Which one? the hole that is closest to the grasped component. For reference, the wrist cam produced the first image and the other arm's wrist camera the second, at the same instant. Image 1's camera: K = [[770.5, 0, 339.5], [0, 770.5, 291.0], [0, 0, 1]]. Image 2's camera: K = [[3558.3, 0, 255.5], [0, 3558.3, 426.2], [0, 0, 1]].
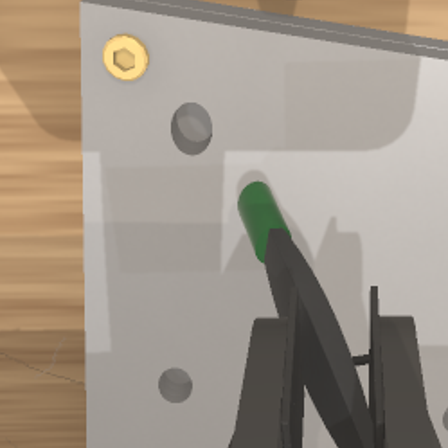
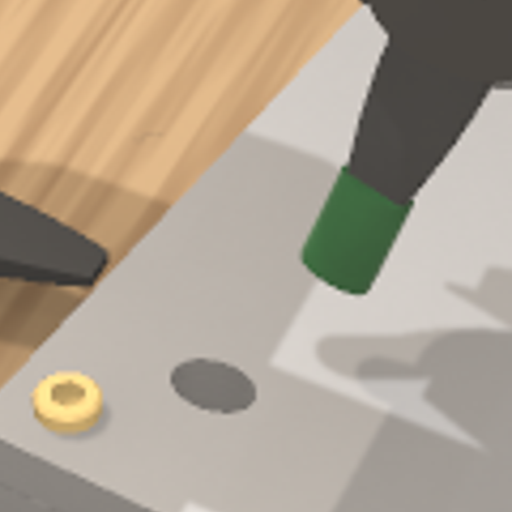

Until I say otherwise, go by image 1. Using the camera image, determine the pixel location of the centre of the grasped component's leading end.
(254, 200)
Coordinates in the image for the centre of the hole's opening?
(191, 129)
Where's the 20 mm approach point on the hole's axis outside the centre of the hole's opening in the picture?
(165, 196)
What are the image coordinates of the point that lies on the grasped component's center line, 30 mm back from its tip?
(335, 388)
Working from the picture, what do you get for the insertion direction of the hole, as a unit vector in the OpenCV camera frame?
[-0.02, -0.53, 0.85]
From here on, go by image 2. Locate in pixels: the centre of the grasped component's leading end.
(333, 273)
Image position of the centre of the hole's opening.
(213, 385)
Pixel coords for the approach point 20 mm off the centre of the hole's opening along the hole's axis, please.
(220, 194)
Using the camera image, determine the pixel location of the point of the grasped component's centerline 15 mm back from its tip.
(413, 115)
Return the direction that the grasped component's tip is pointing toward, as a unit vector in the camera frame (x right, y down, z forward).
[-0.39, 0.77, 0.51]
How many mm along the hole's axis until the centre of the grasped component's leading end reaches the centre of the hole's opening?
7.5 mm
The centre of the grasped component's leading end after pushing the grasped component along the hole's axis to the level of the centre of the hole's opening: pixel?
(329, 342)
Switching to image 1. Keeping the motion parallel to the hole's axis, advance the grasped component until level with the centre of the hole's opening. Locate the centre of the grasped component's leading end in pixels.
(258, 175)
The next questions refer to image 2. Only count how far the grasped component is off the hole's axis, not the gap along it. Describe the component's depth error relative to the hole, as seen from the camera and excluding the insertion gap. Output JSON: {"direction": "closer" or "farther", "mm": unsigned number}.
{"direction": "farther", "mm": 5.5}
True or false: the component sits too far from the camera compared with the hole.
True
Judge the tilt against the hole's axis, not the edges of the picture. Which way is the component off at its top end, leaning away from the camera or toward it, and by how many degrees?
Away from the camera, 13°
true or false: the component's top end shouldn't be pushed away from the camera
true
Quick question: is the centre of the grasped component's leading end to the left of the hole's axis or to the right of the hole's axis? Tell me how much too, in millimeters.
right, 8.8 mm
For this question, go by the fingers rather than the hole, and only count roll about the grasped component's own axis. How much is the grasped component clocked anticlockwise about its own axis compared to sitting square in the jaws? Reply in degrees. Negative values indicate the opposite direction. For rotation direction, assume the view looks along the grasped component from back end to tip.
-12
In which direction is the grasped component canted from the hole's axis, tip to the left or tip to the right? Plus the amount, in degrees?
left, 20 deg
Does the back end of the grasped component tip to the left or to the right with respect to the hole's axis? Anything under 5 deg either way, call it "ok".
right
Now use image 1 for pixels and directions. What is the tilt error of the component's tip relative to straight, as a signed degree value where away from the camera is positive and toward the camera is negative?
-9°
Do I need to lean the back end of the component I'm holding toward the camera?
Yes.
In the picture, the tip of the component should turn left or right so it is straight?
right
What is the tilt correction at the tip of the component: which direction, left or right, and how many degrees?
Right, 22°
